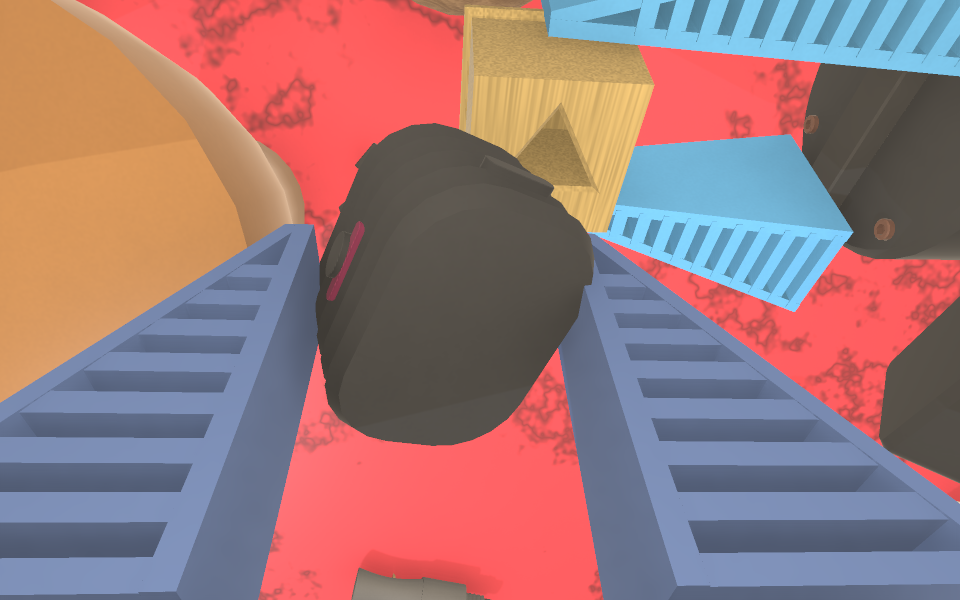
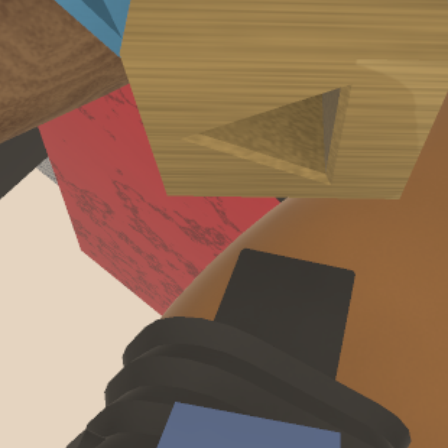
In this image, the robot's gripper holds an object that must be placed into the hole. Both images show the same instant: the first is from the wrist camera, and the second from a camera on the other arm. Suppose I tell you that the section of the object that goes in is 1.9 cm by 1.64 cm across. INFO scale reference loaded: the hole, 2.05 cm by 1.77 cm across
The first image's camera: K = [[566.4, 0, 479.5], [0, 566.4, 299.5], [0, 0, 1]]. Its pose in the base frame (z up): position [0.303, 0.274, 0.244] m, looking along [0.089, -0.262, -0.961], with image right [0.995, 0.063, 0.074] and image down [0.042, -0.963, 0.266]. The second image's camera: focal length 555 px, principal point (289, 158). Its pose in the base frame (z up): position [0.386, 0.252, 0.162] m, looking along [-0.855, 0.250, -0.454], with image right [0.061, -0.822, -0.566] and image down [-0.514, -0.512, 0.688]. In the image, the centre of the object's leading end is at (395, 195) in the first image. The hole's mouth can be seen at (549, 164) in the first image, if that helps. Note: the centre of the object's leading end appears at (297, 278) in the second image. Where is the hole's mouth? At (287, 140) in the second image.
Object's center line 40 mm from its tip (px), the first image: (454, 317)
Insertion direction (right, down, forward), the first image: [-0.03, -0.77, 0.64]
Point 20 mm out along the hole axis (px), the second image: (286, 291)
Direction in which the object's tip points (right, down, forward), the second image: [0.24, -0.65, 0.72]
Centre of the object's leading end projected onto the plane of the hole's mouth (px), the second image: (297, 233)
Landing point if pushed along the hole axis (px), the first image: (398, 169)
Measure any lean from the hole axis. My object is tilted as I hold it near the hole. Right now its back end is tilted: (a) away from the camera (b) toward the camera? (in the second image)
b
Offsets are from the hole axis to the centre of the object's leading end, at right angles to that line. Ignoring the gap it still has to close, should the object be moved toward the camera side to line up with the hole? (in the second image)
Yes
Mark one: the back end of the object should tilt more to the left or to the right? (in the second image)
right
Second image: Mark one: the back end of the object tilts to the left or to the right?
left
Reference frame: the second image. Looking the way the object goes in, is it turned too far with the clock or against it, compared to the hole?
With it
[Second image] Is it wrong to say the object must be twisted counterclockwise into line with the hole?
No
